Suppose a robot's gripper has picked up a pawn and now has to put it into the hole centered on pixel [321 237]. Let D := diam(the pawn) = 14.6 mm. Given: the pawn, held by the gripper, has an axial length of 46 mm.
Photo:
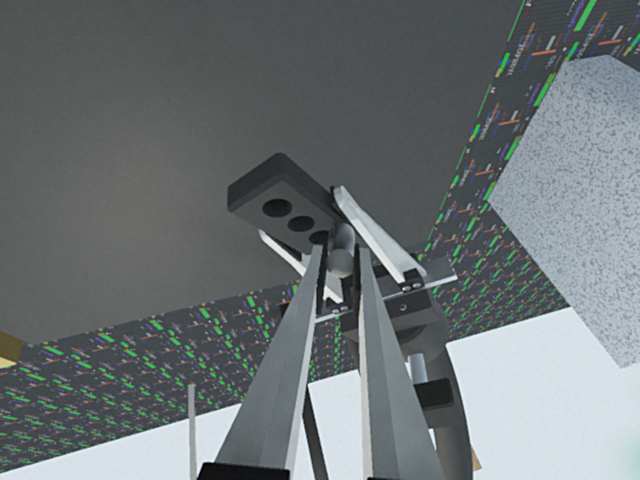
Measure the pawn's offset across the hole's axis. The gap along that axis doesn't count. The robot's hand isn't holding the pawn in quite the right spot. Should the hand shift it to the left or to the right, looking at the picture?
It should shift it to the left.
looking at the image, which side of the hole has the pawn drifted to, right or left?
right
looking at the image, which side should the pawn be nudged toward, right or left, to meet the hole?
left
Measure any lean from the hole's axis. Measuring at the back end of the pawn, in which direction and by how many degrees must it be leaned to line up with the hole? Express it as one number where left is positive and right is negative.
-6°
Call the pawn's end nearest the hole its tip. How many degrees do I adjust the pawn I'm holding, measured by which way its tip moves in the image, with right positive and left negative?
-6°
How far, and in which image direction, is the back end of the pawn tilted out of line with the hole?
6° to the left
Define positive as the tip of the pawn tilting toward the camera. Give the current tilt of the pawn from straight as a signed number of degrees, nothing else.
-39
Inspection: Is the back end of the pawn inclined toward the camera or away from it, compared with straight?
The back end is inclined 39° toward the camera.
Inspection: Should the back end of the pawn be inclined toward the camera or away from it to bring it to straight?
The back end should be inclined 39° away from the camera.
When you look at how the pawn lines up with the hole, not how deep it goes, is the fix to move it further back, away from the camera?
Yes
